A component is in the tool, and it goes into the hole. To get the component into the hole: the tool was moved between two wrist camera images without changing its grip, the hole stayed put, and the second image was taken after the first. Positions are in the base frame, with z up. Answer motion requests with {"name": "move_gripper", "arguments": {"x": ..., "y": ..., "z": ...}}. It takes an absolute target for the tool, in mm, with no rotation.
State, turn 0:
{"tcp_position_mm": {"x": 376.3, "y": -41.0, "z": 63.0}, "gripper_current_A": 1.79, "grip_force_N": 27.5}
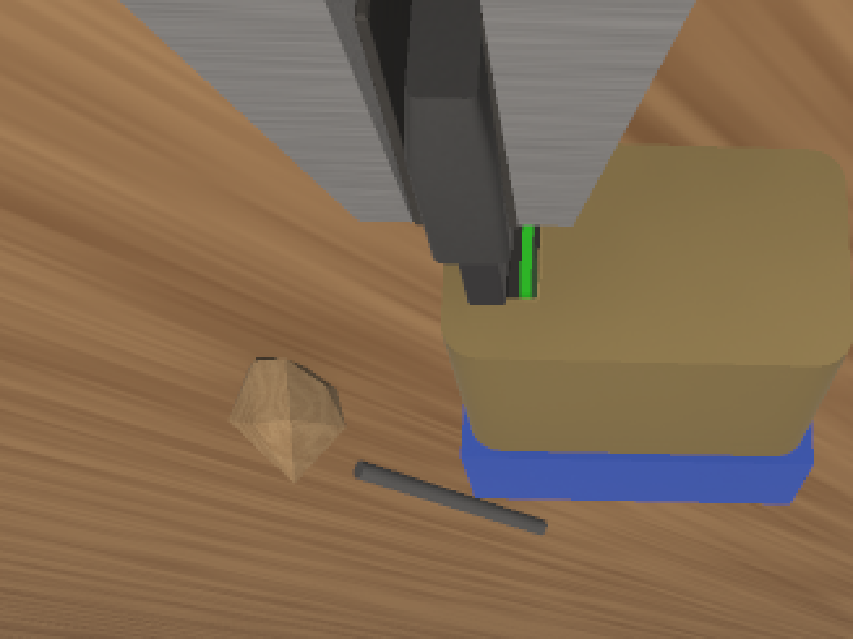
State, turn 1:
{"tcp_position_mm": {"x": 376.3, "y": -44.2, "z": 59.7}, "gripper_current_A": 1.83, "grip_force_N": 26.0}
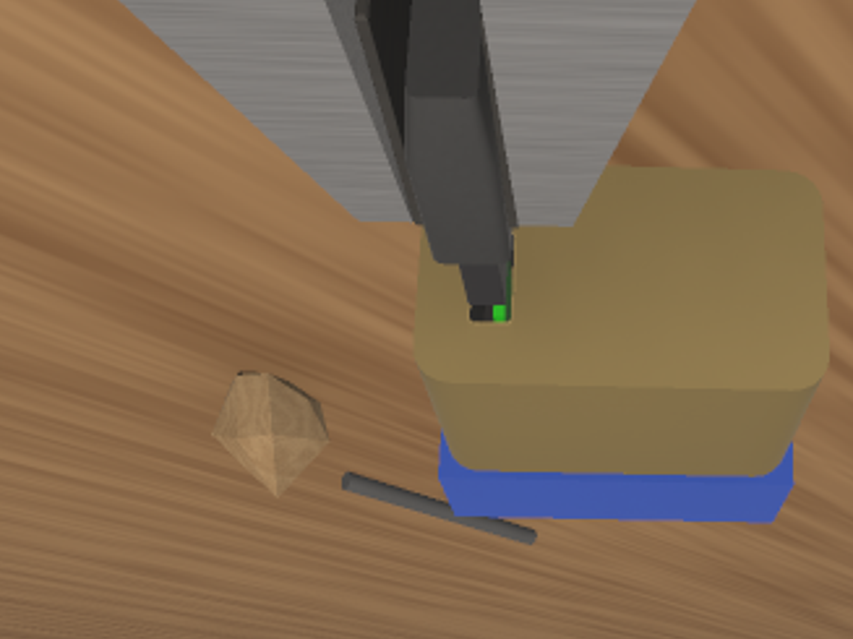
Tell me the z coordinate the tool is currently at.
59.7
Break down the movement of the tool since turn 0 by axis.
{"x": 0.0, "y": -3.2, "z": -3.3}
